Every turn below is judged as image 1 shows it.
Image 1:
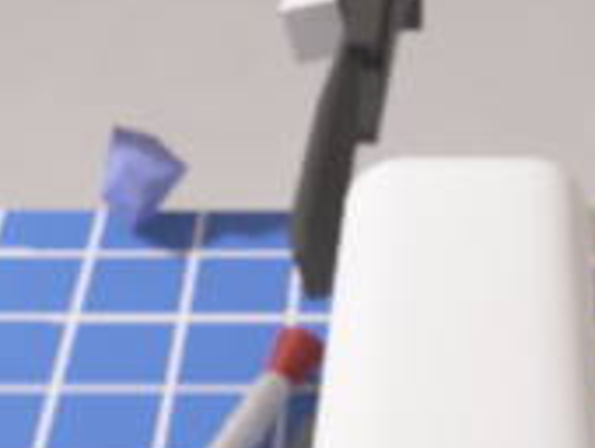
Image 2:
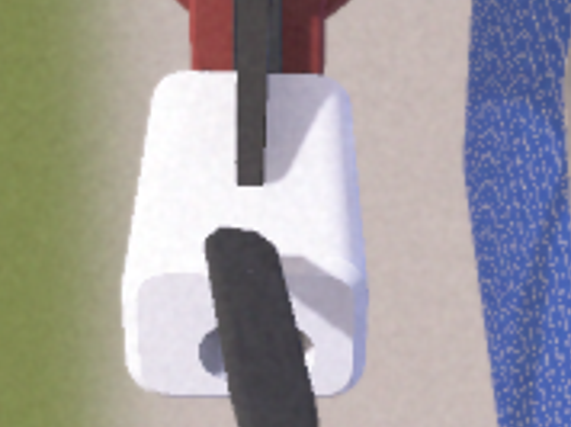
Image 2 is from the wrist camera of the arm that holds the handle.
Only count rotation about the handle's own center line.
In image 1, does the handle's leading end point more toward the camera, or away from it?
toward
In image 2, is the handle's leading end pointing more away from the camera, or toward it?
away
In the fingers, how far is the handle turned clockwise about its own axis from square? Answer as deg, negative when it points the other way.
-15.1
